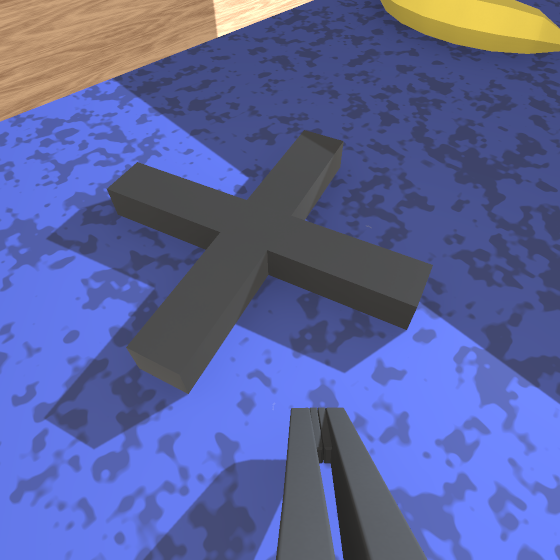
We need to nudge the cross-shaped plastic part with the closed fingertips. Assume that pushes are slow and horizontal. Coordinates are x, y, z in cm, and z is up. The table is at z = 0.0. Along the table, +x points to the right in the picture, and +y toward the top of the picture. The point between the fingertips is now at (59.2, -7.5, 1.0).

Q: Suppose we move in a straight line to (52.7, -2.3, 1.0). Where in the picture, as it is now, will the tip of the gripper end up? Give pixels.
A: (139, 278)

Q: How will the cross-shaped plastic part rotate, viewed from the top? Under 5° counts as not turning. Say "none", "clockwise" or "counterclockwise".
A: clockwise
